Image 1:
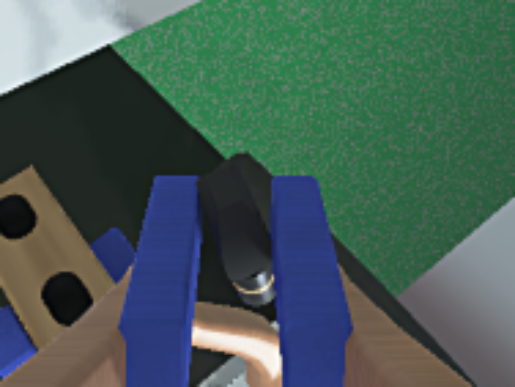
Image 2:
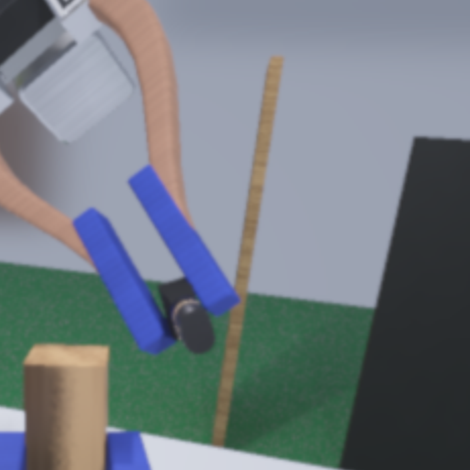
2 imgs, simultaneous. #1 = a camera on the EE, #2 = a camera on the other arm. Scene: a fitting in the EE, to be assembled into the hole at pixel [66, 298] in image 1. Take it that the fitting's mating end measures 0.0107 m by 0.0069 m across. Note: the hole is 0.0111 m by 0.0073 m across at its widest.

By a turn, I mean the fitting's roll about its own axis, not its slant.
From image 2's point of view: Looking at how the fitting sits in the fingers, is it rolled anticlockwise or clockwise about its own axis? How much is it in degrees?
20 degrees clockwise
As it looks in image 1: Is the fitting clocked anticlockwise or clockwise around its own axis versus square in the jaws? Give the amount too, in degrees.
20 degrees anticlockwise
